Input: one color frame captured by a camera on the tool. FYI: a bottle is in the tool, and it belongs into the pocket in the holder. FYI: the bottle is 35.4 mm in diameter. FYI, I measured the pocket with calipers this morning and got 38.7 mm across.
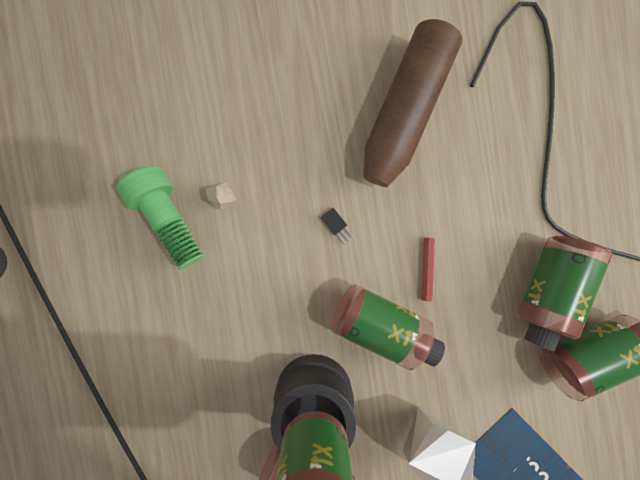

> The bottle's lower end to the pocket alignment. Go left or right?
left
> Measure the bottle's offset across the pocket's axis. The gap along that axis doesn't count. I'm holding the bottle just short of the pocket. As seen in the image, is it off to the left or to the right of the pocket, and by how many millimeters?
To the right, 1.3 mm
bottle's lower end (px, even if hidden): (315, 440)
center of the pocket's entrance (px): (313, 426)
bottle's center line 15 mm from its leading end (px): (314, 458)
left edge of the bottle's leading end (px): (286, 440)
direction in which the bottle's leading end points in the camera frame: [0.01, -0.03, 1.00]
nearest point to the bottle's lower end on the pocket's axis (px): (312, 439)
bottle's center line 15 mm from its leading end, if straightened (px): (314, 458)
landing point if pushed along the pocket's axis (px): (315, 427)
